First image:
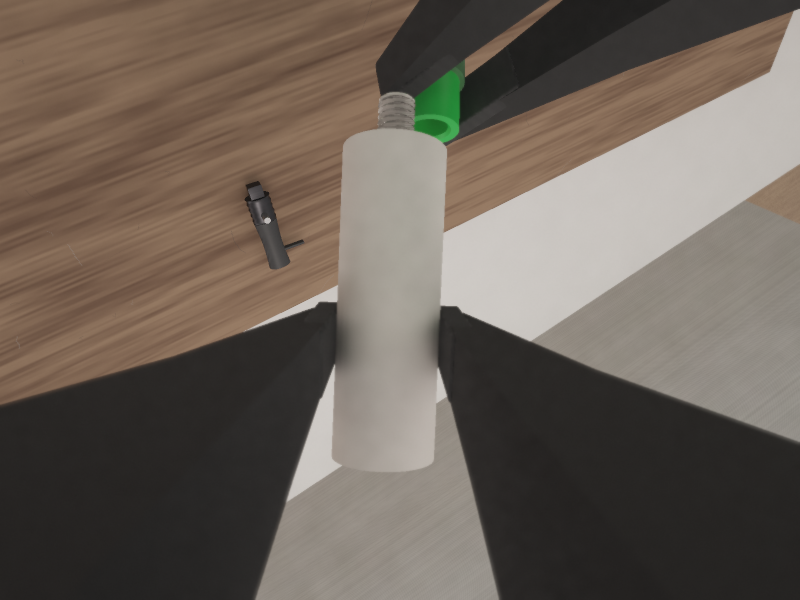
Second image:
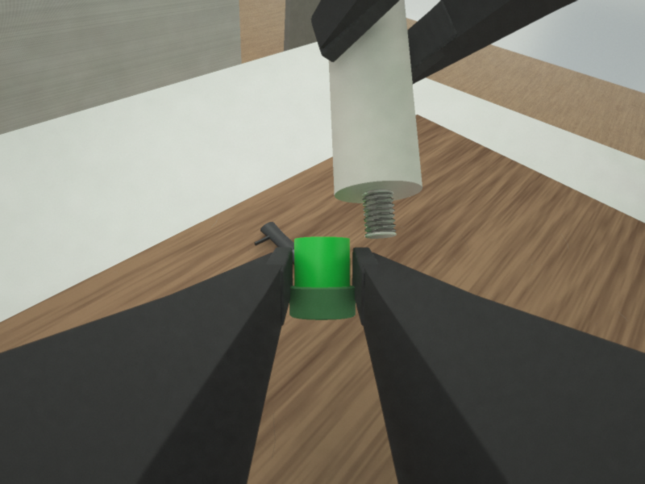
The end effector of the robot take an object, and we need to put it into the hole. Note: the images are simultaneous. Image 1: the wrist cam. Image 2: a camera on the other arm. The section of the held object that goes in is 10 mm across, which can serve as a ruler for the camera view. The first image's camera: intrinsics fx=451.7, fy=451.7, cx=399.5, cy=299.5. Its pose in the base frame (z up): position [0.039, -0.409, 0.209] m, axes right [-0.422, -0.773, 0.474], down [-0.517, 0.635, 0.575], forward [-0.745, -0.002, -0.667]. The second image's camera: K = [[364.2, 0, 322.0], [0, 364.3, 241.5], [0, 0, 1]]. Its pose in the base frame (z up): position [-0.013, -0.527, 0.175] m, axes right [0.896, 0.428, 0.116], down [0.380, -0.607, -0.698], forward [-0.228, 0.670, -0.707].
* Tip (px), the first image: [397, 101]
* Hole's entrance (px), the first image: [429, 130]
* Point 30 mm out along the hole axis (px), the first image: [427, 227]
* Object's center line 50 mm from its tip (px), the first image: [389, 288]
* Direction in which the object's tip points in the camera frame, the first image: [0.04, -1.00, 0.07]
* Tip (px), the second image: [380, 236]
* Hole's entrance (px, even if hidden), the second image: [322, 239]
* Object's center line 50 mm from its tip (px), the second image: [370, 84]
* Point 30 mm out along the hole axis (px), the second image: [321, 146]
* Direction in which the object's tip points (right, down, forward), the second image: [0.05, 0.99, -0.12]
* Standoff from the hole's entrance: 0.4 mm
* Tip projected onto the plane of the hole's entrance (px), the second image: [380, 238]
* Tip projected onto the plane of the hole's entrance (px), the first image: [397, 99]
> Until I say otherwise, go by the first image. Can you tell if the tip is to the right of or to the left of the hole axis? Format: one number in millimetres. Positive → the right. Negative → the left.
-9.4
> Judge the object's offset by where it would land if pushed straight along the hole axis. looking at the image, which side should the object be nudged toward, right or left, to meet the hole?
right
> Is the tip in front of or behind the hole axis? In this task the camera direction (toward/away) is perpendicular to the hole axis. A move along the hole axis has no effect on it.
In front
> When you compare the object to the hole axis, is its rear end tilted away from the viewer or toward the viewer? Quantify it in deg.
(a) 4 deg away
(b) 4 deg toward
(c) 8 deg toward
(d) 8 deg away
a
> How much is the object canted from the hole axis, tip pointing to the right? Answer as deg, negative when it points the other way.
0
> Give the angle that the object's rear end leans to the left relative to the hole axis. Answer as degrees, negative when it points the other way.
0
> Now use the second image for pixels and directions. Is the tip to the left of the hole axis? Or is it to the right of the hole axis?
Right
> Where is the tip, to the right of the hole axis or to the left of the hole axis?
Right
